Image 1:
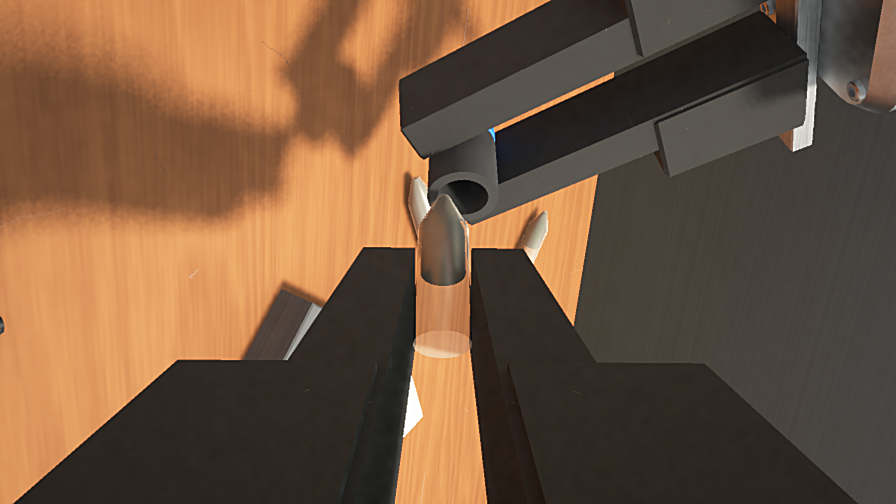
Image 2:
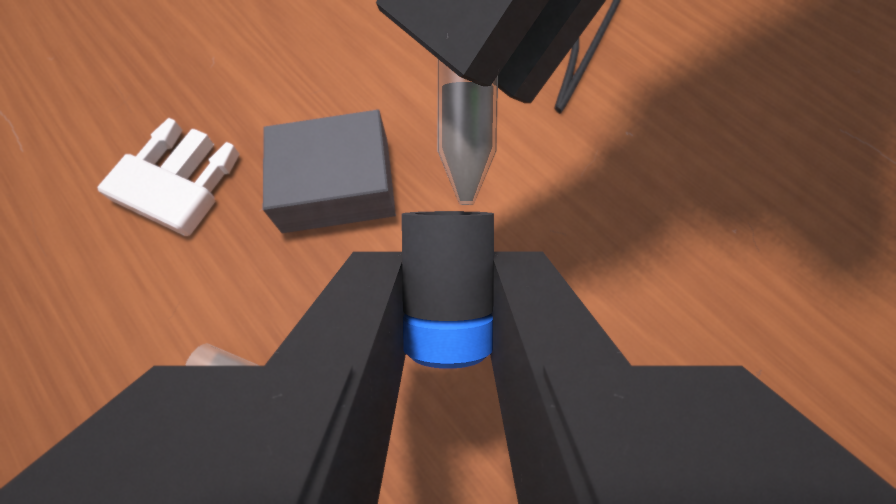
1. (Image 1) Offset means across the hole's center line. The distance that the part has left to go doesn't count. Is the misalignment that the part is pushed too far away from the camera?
No
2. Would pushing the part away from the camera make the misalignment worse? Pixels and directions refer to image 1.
No
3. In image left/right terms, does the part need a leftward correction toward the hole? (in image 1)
No
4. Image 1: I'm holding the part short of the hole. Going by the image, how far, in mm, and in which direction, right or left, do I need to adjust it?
5.1 mm, right
